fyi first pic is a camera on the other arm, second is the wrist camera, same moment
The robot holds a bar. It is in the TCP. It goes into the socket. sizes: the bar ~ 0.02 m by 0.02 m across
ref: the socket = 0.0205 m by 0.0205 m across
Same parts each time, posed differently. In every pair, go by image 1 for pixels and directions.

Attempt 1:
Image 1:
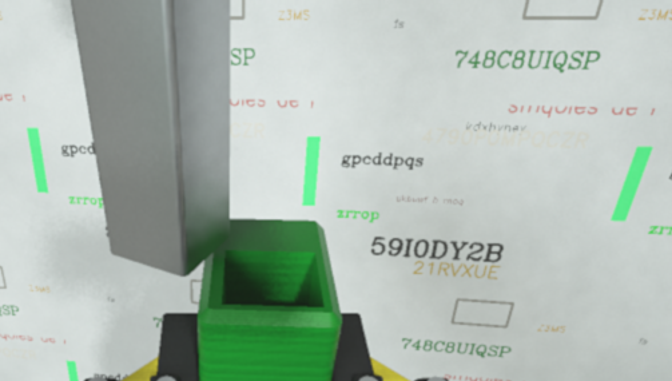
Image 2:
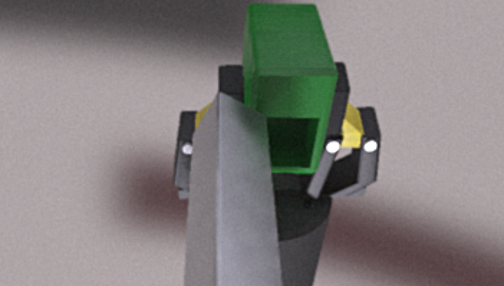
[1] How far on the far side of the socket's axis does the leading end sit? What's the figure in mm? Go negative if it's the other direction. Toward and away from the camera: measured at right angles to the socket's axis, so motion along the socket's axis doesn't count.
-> 9

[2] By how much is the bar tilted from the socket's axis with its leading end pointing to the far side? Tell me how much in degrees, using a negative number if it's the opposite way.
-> 0

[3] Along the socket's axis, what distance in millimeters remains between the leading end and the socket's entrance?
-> 3 mm

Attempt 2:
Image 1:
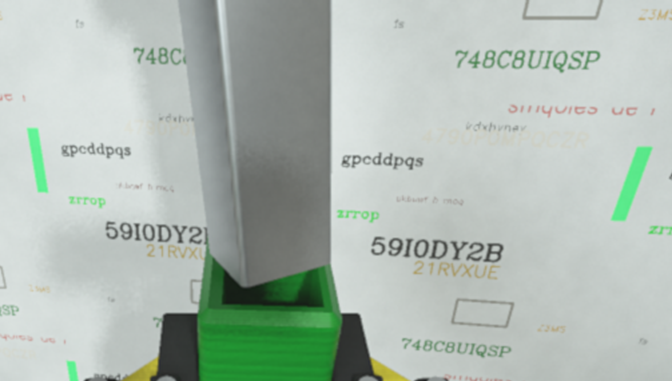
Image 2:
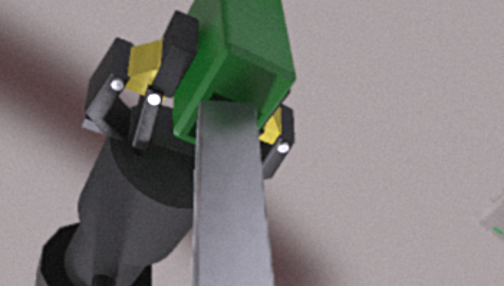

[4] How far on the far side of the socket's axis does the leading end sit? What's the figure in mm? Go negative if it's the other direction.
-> 1

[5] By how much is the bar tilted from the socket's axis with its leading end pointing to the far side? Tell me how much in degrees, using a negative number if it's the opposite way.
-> -7

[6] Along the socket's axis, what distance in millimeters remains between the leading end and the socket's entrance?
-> 4 mm

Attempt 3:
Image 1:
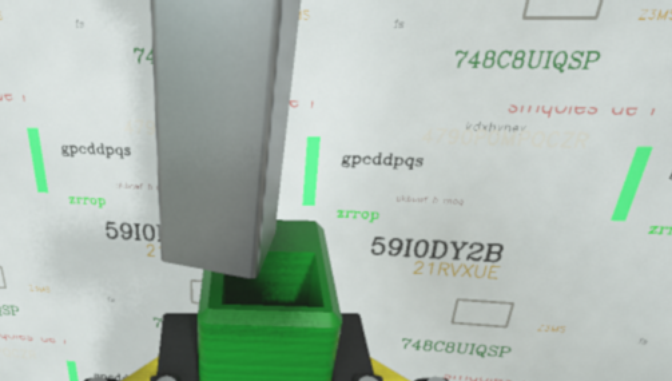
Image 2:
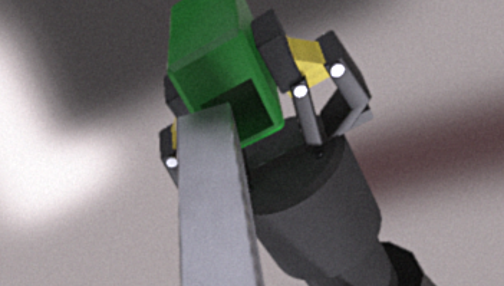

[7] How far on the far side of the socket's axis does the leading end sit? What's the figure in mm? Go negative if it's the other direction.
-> 1

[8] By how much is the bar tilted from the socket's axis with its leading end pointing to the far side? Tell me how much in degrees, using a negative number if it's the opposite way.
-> 0

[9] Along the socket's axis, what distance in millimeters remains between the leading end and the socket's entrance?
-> 7 mm

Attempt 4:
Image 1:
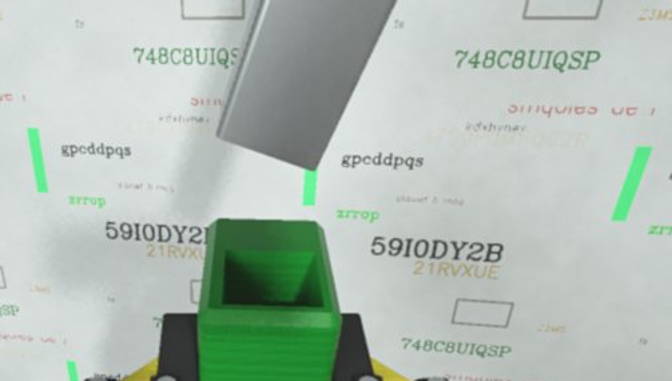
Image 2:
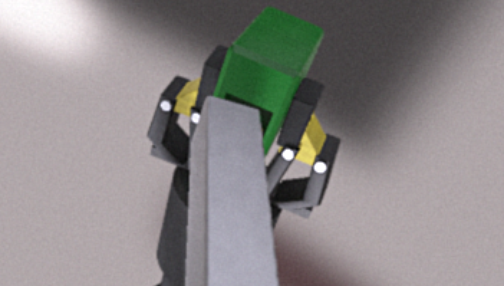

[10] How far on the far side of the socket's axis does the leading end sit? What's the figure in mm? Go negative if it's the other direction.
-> 10

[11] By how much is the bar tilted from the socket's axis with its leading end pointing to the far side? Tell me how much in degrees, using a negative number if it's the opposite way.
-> 0

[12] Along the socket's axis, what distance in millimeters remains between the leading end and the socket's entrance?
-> 27 mm
